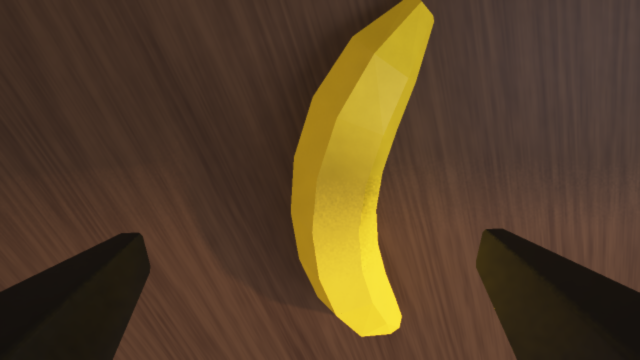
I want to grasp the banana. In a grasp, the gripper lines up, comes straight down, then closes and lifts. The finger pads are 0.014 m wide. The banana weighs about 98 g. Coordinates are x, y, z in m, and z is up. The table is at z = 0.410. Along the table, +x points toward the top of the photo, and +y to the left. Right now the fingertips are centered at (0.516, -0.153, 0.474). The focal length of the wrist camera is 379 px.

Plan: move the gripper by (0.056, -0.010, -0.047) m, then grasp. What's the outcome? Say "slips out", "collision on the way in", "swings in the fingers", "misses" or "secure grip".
slips out
